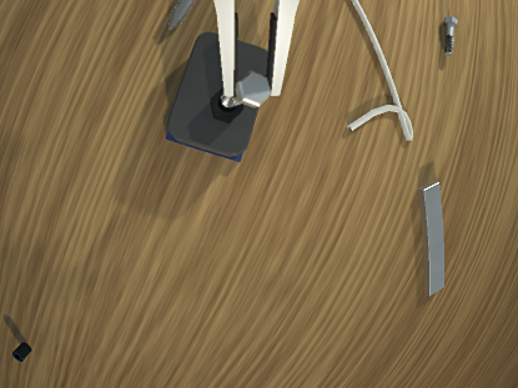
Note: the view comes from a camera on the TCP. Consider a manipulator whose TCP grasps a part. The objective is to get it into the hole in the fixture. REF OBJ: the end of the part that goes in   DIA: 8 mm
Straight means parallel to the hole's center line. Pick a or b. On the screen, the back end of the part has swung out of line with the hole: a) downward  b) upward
a

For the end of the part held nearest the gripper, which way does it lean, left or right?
right

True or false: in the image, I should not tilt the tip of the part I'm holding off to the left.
True

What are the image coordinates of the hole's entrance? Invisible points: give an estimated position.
x=227, y=103

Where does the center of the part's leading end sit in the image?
x=228, y=99

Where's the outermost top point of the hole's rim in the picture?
x=227, y=94

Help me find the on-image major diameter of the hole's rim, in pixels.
18 px

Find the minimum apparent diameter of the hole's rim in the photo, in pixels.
18 px

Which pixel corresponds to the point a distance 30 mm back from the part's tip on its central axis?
x=251, y=89

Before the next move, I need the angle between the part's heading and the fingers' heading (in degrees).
48.9°

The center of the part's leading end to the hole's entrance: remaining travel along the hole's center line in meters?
Unclear from nearly end-on: probably 0.0050 to 0.0210 m. A look from the side would help.

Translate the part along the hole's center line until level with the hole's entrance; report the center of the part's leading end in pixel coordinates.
x=226, y=103
